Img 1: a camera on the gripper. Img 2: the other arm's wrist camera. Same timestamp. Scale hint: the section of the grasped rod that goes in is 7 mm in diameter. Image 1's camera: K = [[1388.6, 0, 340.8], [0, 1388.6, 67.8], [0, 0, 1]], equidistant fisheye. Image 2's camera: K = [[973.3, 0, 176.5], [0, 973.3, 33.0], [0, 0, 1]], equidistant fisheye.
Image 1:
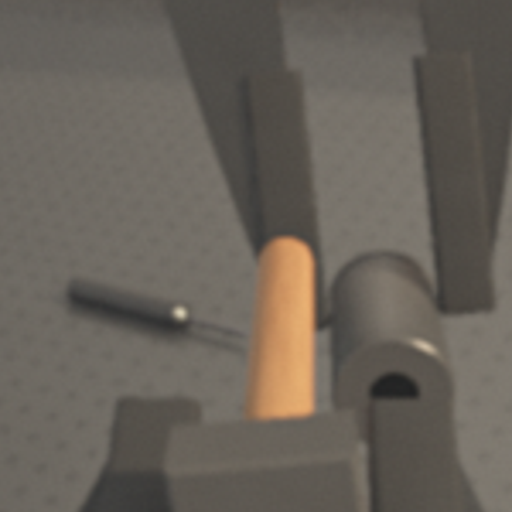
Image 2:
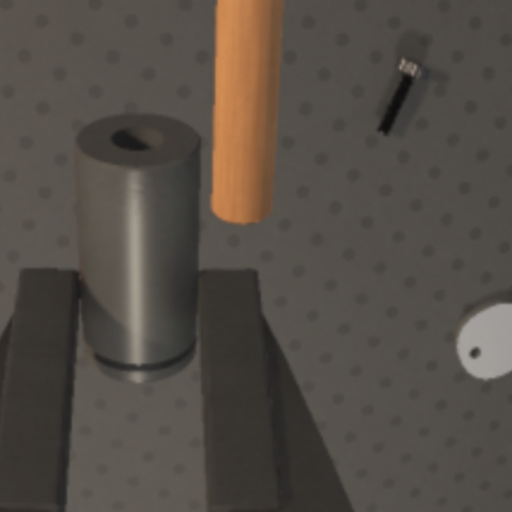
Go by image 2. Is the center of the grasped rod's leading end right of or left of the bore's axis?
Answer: Right
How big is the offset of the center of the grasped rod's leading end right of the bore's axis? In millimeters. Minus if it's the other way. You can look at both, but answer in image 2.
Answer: 13
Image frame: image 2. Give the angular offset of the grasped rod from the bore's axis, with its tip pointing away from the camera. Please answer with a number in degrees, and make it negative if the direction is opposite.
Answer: 0
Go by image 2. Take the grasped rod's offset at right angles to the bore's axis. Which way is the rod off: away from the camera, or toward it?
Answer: toward
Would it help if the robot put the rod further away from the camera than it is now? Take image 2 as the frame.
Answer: Yes
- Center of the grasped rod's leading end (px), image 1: (285, 262)
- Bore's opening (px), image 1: (394, 395)
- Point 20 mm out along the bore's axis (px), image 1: (402, 464)
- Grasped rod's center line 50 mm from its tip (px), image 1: (276, 438)
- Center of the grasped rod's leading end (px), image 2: (242, 210)
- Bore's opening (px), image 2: (137, 138)
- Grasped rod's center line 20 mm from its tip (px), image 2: (248, 48)
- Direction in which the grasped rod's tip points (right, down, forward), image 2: [-0.01, 0.94, 0.34]
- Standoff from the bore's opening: 2 mm
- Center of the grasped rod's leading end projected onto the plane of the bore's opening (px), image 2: (241, 221)
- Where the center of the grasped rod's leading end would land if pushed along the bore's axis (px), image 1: (285, 258)
